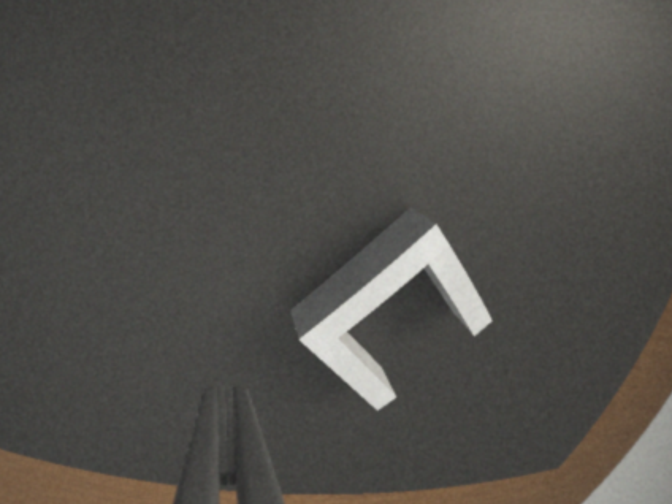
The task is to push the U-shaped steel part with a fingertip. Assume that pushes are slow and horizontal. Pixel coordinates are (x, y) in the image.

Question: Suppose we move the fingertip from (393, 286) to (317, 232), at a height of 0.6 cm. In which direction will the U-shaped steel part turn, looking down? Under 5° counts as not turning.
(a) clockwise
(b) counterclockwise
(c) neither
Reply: b

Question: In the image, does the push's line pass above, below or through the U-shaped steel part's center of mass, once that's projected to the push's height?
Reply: Above it

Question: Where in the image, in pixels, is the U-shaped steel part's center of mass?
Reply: (389, 306)

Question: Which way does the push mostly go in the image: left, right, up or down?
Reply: left
